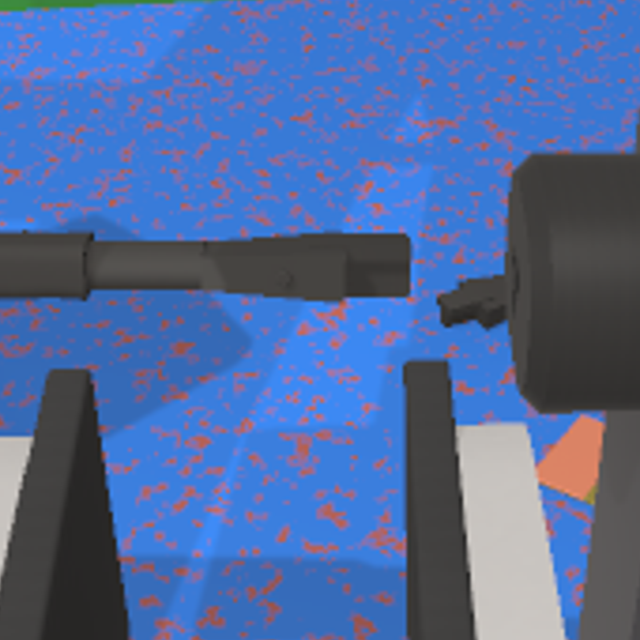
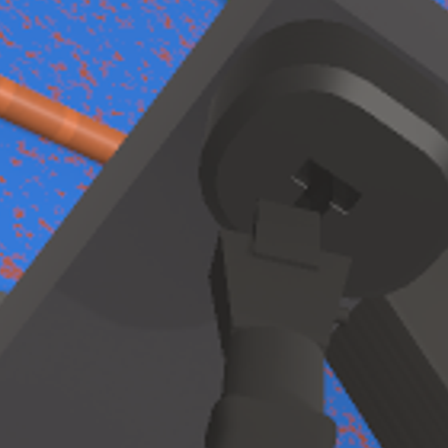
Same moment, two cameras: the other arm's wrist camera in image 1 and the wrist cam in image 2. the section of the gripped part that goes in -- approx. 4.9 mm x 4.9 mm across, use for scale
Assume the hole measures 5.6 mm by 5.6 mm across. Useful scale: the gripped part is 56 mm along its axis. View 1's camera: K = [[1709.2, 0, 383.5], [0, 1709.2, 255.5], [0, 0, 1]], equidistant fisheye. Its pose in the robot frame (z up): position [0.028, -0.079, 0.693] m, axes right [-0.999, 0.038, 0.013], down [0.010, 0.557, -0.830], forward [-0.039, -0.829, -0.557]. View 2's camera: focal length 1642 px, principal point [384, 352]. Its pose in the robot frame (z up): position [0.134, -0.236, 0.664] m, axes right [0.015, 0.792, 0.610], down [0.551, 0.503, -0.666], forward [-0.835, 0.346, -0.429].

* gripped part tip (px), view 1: [410, 266]
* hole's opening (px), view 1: [515, 287]
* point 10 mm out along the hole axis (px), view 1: [398, 287]
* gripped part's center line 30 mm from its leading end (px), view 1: [66, 264]
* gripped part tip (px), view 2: [282, 231]
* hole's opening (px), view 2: [315, 200]
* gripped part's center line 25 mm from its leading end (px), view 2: [272, 409]
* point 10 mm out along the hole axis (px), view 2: [312, 259]
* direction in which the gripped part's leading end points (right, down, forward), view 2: [-0.03, -0.54, 0.84]
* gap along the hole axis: 8.9 mm
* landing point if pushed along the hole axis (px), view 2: [287, 180]
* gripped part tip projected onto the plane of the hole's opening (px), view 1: [512, 266]

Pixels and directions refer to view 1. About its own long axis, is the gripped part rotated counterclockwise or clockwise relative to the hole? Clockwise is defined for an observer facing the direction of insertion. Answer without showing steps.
counterclockwise

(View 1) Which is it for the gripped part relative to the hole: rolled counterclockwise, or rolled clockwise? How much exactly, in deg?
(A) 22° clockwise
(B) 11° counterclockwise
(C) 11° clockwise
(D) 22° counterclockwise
D

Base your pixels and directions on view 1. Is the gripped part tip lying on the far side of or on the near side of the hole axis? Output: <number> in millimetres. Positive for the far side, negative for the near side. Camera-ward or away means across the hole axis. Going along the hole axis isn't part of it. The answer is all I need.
2.5

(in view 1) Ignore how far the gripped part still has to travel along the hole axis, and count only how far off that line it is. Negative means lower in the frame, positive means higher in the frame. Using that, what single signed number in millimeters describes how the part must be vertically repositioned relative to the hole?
-1.8 mm

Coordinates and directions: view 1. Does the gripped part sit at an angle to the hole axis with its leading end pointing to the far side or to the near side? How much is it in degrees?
far side, 1°
